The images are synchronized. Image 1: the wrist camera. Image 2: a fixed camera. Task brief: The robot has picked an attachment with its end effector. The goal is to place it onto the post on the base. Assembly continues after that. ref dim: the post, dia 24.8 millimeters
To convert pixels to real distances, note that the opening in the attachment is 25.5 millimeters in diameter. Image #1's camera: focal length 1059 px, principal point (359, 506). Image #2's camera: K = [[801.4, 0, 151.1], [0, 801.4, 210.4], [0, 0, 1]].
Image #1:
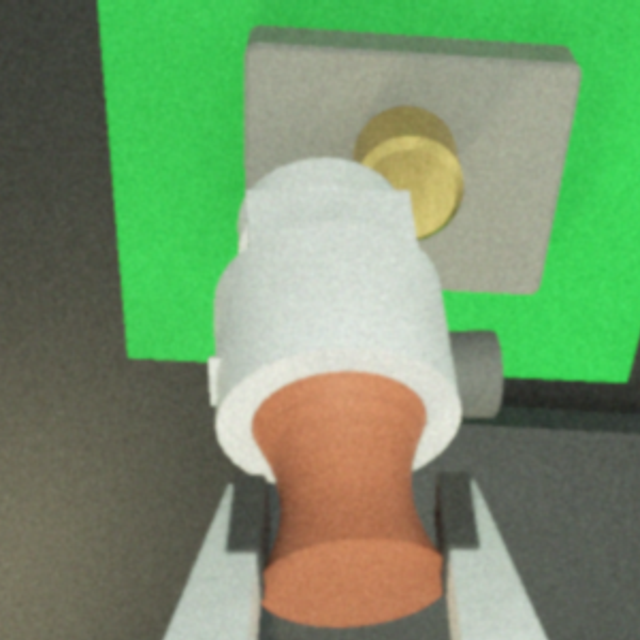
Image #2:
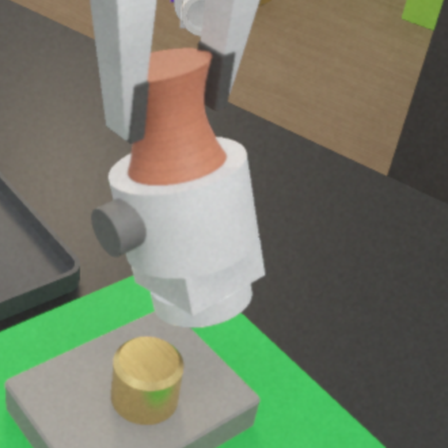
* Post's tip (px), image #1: (409, 194)
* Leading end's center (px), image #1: (320, 222)
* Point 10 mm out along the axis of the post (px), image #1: (411, 214)
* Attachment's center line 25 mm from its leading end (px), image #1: (329, 315)
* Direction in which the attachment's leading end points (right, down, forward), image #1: [-0.08, -0.86, 0.51]
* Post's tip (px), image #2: (149, 358)
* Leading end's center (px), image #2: (202, 299)
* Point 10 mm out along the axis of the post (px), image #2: (151, 339)
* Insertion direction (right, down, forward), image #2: [-0.08, 0.79, 0.61]
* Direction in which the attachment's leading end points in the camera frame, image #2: [0.19, 0.89, 0.42]
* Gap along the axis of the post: 20.4 mm
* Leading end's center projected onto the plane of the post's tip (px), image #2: (195, 340)
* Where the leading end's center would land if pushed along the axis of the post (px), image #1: (322, 182)
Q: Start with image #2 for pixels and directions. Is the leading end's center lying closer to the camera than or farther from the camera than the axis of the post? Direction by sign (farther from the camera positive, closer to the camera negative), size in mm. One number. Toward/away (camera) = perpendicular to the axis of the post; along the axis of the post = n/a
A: 12.1
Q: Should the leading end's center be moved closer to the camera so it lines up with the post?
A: Yes
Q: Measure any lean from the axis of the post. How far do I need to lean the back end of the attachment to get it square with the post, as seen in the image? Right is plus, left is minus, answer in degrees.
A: 17°
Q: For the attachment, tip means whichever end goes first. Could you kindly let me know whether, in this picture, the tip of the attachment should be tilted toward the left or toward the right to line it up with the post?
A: The tip should be tilted toward the left.
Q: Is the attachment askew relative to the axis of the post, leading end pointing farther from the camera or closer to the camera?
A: Closer
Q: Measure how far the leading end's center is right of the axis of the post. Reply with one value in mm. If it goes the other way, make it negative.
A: 15.3
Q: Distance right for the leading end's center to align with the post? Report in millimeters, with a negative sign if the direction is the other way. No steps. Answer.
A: -15.3
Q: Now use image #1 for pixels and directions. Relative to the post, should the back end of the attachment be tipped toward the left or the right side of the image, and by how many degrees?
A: Toward the left side, 3 degrees
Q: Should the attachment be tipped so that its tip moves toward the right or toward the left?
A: Its tip should move toward the right.
